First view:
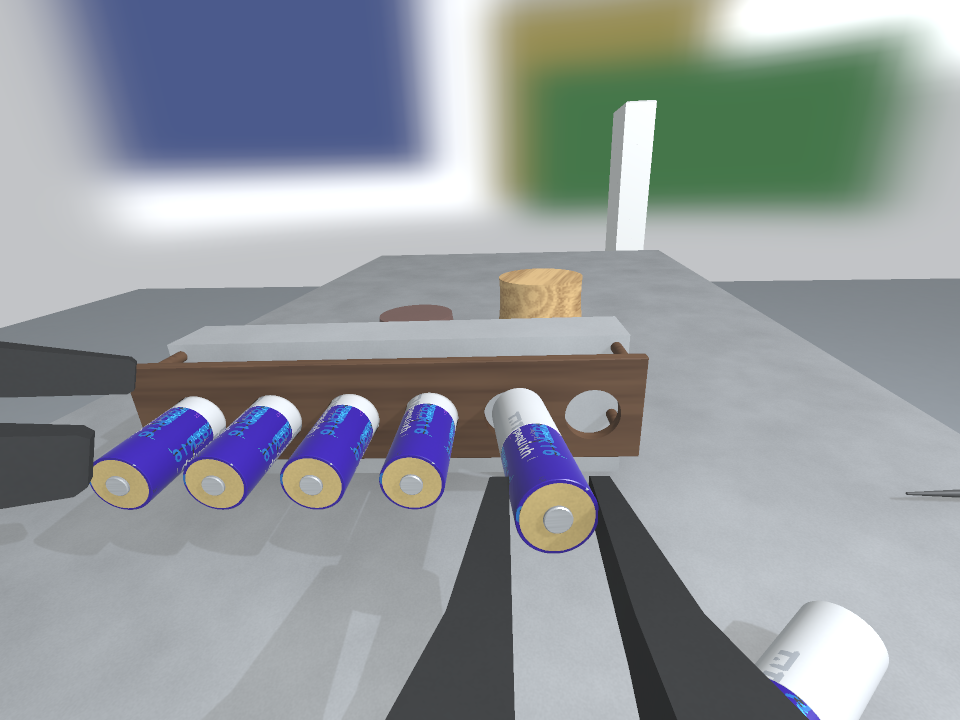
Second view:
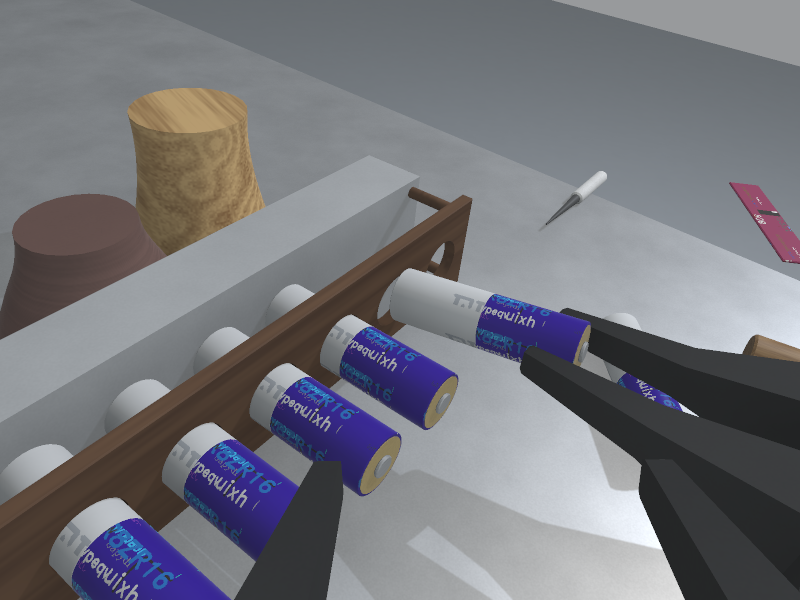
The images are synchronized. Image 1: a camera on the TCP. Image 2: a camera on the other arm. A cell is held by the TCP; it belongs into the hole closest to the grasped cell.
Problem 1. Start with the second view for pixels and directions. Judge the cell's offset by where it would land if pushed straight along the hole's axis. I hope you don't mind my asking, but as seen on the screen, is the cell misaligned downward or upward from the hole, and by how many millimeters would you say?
Upward, 4 mm
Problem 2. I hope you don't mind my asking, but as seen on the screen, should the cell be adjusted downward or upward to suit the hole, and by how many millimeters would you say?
Downward, 4 mm
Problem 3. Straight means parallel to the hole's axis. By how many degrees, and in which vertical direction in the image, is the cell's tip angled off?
8.9° down
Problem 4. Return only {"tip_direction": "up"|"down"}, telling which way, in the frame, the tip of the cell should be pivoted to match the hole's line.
{"tip_direction": "up"}
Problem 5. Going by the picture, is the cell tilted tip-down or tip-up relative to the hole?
tip-down
